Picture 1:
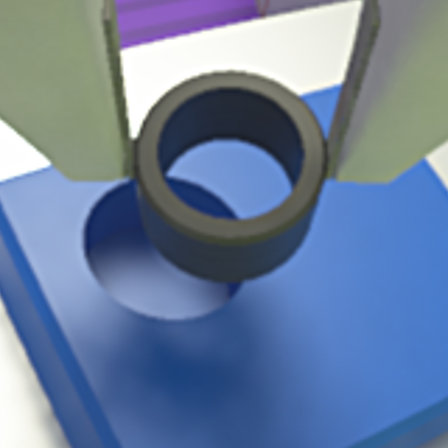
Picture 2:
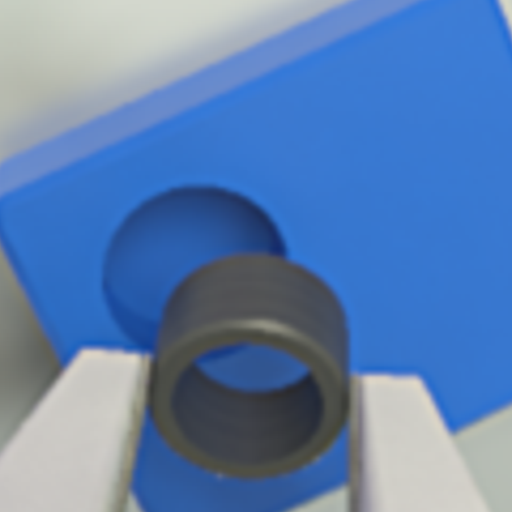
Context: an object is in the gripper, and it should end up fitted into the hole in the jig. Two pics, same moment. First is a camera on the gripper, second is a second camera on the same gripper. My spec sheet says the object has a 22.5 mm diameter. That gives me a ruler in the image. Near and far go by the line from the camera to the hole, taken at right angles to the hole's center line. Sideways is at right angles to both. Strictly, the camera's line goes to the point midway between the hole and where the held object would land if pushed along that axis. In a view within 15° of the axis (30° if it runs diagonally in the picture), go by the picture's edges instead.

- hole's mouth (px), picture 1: (167, 243)
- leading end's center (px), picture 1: (227, 199)
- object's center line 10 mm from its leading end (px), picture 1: (229, 166)
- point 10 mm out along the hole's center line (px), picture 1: (180, 202)
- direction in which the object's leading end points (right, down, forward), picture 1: [0.00, 0.31, 0.95]
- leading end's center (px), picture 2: (254, 334)
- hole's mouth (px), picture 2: (196, 275)
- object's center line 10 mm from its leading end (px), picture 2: (249, 383)
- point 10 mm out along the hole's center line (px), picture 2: (206, 302)
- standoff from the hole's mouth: 15 mm
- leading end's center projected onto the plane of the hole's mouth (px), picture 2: (235, 292)
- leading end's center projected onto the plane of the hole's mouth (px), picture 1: (204, 260)
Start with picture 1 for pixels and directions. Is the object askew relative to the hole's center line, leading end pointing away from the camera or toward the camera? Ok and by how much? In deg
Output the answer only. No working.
away, 16°
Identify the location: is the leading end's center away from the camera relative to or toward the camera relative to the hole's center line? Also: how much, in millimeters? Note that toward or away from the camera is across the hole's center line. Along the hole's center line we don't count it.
toward, 1 mm
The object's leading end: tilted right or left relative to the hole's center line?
right
